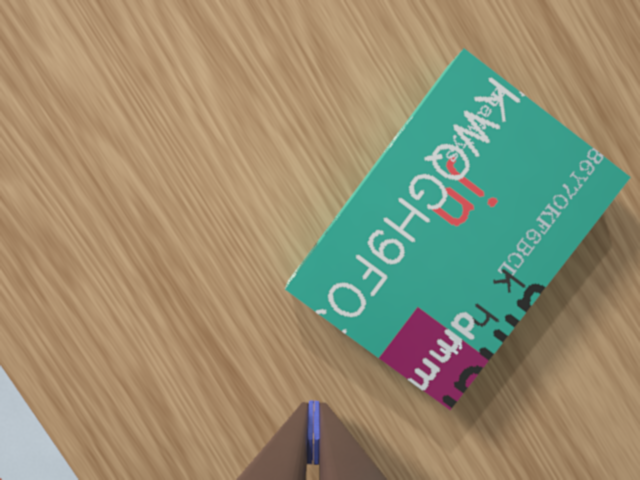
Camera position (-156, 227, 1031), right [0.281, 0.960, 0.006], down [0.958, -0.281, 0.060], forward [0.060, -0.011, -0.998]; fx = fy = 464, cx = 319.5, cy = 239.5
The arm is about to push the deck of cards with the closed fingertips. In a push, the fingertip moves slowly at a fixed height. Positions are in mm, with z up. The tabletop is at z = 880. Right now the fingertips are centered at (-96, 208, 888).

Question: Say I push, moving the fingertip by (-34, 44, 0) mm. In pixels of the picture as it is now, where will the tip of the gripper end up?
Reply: (419, 270)

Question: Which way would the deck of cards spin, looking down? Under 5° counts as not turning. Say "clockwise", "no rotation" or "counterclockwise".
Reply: no rotation
